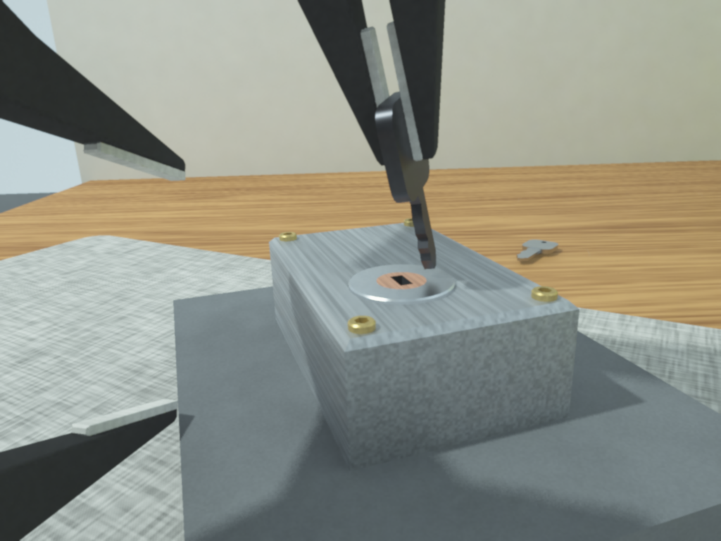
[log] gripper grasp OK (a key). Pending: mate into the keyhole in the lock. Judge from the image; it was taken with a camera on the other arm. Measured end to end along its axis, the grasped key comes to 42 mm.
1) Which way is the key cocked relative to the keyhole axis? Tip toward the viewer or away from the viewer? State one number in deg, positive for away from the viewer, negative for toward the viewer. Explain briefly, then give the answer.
If it were straight, the key would be seen about 72° from end-on
It's seen about 64° from end-on
Its back end leans 72 - 64 = 8° toward the viewer, so its tip points away from the viewer
=> 8
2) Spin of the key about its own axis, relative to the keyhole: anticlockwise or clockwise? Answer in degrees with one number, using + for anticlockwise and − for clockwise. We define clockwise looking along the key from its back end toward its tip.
-39
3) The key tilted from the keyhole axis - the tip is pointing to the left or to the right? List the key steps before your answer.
Tip at (430, 267)
30 mm back along its center line: (406, 151)
If it were straight, that would be at (431, 144)
The difference has a component of 25.4 px to the left
At about 4.37 px/mm, that's 25.4 / 4.37 = 5.8 mm
Its back end leans asin(5.8 / 30) = 11° that way, so its tip points to the right
=> right
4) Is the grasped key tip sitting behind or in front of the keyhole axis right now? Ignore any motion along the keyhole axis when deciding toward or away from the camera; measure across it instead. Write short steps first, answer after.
Tip at (430, 267), keyhole at (401, 280)
Gap along the axis ≈ 2.4 mm
Pushed straight in, it lands at (430, 276)
Its miss has a component of 4.0 px away from the viewer
Scale that way ≈ 1.34 px/mm
Offset = 4.0 / 1.34 = 3.0 mm
=> behind
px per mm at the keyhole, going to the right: 4.0
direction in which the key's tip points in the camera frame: [0.24, 0.88, 0.42]
